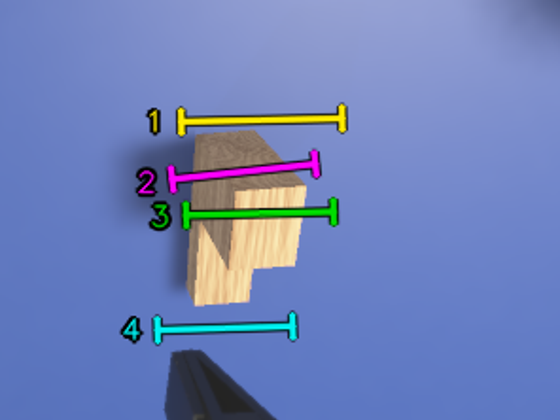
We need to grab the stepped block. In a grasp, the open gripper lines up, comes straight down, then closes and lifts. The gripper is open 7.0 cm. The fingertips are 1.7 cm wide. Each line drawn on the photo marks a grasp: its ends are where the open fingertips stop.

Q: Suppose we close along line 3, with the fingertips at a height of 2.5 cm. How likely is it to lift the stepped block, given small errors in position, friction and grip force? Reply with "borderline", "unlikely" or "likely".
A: likely
